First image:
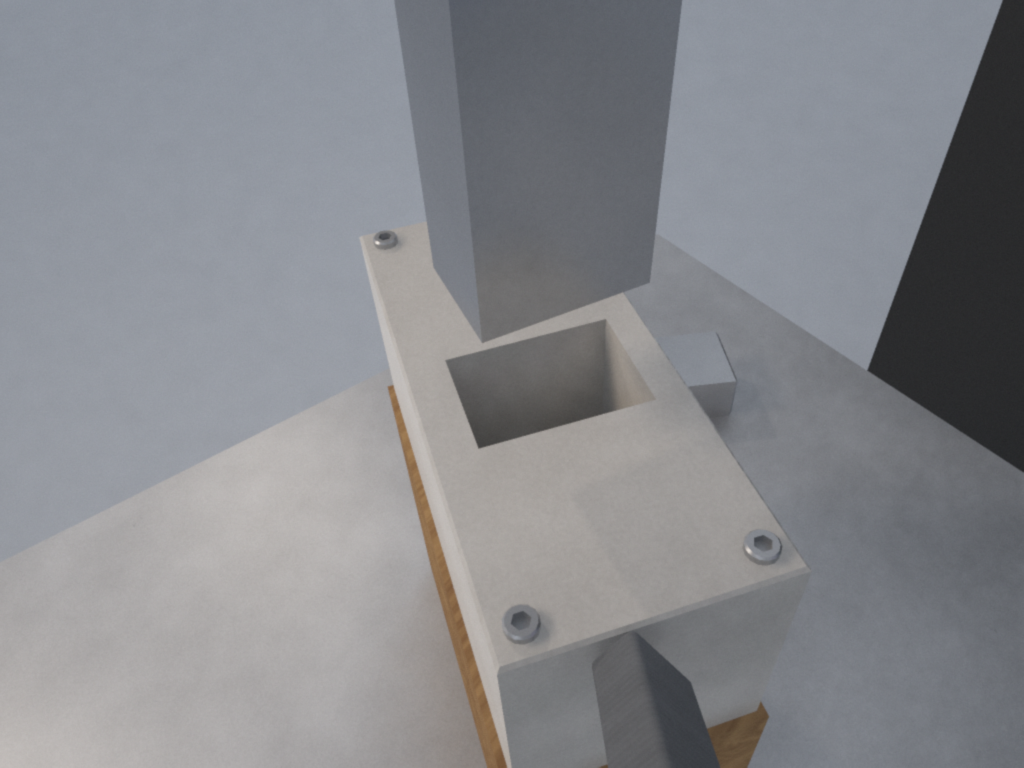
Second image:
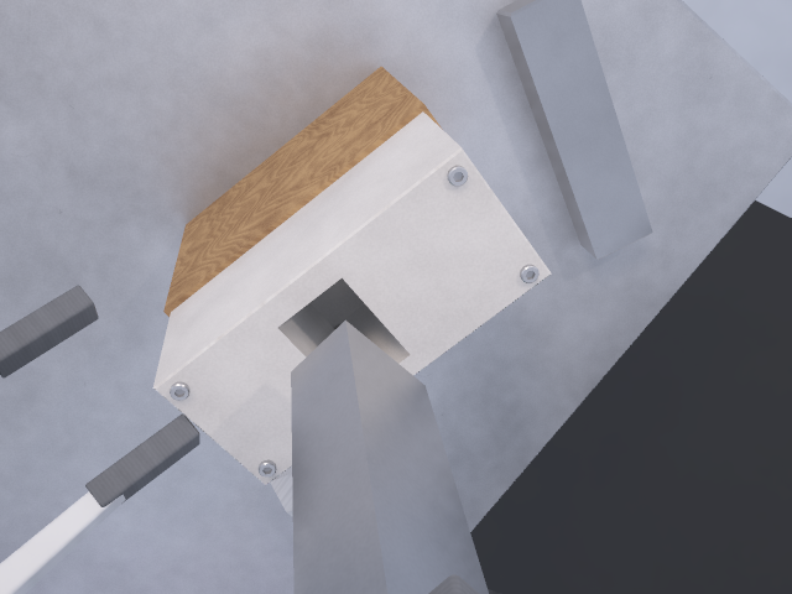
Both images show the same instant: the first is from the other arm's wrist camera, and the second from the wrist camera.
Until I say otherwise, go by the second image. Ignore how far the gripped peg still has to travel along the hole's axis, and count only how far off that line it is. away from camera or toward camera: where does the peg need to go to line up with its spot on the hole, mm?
away from camera, 0.8 mm
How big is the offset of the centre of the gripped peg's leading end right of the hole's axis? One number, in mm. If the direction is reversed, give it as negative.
+1.4
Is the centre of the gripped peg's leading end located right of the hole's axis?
yes
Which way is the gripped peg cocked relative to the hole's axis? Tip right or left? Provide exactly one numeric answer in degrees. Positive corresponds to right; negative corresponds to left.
+2
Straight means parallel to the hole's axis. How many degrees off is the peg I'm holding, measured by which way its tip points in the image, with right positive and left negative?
2°
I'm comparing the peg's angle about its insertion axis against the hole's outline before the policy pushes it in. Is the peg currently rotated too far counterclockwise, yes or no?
Yes.
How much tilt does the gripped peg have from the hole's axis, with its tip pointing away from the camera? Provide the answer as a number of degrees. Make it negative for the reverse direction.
-1
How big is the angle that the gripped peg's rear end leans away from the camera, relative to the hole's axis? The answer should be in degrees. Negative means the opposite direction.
+1
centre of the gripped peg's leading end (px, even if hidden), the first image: (539, 280)
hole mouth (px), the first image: (546, 379)
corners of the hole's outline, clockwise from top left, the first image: (445, 360), (606, 318), (656, 399), (478, 448)
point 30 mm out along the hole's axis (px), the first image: (542, 249)
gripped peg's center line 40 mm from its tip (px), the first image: (535, 52)
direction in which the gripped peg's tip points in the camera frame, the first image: [0.04, 0.67, 0.74]
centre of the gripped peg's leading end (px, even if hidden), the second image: (359, 376)
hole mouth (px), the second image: (345, 341)
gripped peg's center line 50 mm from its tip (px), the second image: (379, 502)
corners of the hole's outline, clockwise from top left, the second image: (277, 327), (341, 277), (410, 354), (349, 400)
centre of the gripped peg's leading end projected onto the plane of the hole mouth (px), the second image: (349, 338)
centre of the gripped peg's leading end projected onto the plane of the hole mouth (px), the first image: (543, 373)
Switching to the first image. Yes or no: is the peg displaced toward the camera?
No
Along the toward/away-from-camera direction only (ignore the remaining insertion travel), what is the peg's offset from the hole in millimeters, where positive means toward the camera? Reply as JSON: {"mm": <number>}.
{"mm": -1.5}
